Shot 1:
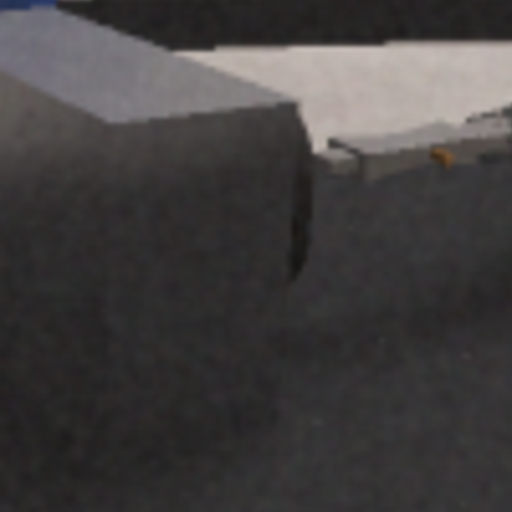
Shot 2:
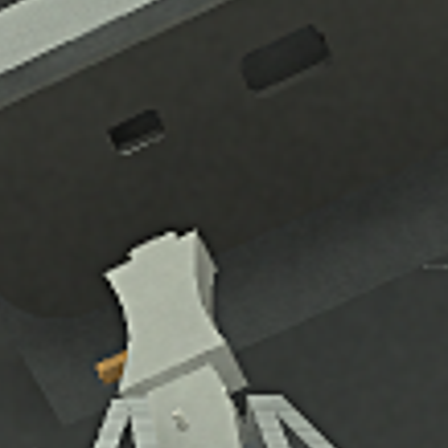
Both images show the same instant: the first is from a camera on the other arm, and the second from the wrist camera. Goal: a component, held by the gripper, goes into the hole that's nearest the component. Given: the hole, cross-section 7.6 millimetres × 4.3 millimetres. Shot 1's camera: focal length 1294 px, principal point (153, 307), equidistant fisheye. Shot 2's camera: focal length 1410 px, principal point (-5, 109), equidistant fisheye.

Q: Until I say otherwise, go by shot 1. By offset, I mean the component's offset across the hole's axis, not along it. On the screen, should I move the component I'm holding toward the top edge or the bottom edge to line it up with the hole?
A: top
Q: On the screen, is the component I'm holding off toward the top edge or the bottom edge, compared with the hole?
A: bottom
